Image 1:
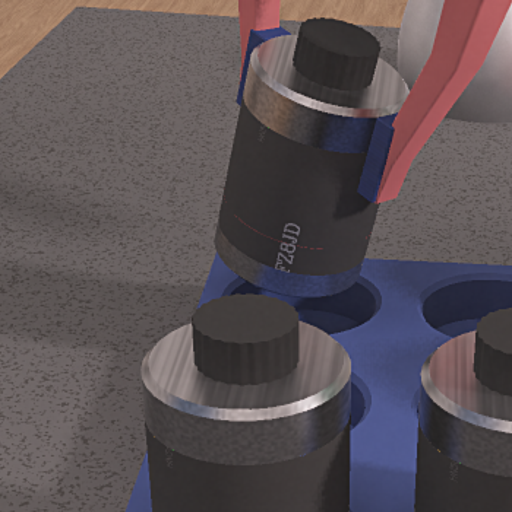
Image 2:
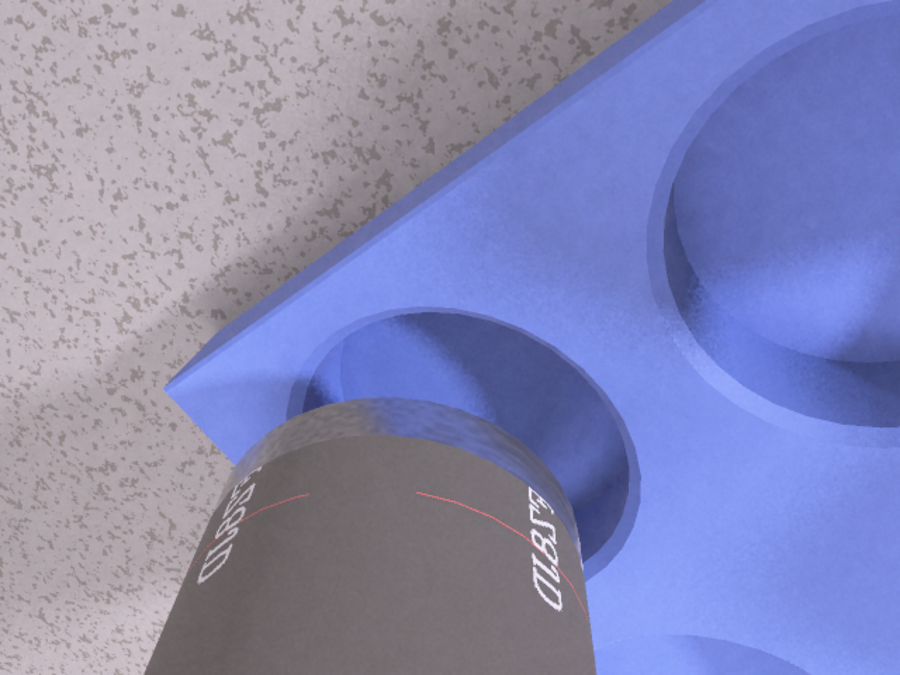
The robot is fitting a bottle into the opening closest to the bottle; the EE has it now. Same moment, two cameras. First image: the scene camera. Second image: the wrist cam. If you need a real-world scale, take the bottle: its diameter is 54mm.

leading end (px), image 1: x=287, y=257
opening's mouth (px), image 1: x=302, y=298
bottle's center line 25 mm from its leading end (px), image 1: x=301, y=198
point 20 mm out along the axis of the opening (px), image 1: x=301, y=249
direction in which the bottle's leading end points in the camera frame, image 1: [-0.27, 0.75, 0.61]
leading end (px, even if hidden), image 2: x=397, y=544
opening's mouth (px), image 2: x=455, y=468
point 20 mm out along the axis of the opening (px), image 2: x=417, y=553
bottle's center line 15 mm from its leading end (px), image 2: x=387, y=617
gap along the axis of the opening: 16.1 mm
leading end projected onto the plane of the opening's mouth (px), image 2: x=429, y=477
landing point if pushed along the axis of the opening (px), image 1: x=287, y=296

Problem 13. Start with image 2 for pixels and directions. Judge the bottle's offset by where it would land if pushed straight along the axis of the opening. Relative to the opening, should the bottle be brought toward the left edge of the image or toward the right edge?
It should be brought toward the right edge.

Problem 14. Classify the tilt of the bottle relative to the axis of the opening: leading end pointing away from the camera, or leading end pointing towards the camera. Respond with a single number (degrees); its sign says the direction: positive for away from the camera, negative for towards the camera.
8

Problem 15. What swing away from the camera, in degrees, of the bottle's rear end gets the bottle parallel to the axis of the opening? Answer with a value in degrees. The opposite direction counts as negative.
8

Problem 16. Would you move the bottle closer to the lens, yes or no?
Yes

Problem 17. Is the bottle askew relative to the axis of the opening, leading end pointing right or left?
left
